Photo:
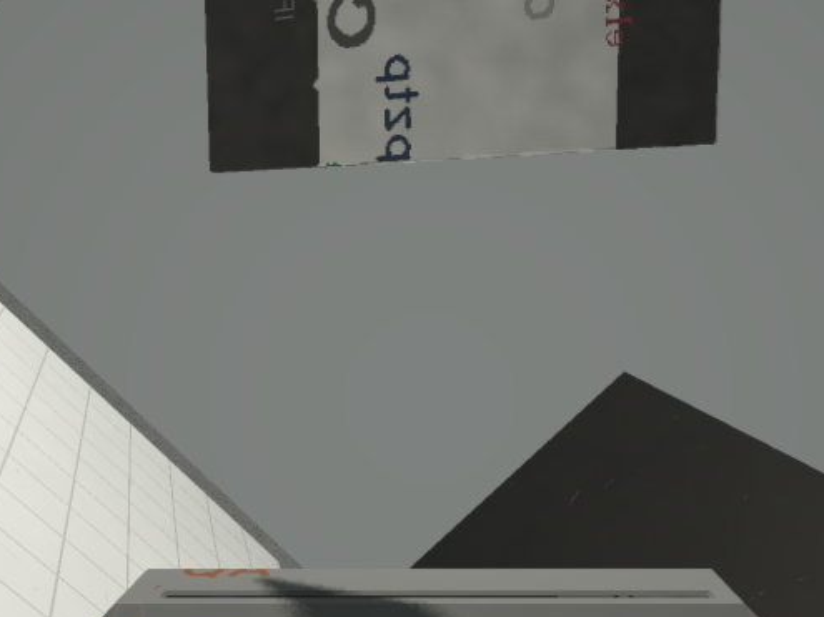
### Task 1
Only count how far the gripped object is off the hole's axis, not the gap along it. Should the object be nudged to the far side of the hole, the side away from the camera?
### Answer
No
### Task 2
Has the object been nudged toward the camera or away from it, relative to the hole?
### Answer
Away from it
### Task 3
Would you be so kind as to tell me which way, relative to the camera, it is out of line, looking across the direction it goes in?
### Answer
Away from the camera
